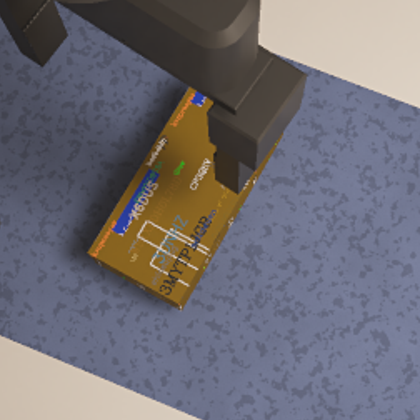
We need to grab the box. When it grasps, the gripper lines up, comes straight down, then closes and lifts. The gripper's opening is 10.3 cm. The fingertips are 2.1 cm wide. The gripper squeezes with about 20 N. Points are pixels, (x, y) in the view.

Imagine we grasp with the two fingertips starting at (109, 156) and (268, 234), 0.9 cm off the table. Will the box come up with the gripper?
Yes.
